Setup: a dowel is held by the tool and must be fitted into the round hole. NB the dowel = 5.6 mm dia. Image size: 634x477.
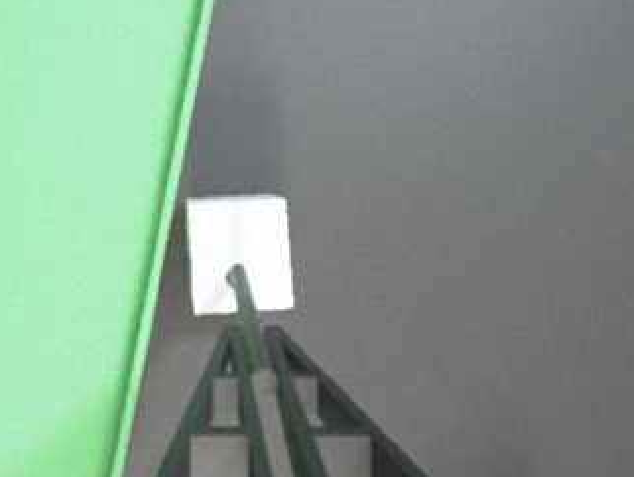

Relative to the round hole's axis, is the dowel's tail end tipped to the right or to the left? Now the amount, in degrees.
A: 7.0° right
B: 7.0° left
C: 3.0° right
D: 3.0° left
D

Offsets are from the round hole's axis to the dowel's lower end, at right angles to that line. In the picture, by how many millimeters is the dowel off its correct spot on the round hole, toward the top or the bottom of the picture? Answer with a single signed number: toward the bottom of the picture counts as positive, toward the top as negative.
-2.2 mm

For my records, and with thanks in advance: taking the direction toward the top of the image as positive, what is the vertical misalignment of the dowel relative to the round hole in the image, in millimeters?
+2.2 mm

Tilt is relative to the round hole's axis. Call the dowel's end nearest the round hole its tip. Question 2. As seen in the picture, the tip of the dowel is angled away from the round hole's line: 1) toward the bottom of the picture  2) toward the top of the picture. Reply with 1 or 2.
2

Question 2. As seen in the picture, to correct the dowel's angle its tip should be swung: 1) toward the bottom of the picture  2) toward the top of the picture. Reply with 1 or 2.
1
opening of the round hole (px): [235, 277]
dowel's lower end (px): [238, 271]
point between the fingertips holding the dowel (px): [251, 335]
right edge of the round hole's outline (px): [245, 277]
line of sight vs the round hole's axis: 12.6°

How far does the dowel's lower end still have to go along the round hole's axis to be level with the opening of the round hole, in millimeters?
Hard to tell from nearly end-on: roughly 0 to 13 mm. A side view would help.
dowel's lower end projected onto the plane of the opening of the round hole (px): [237, 270]
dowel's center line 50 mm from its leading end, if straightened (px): [266, 311]
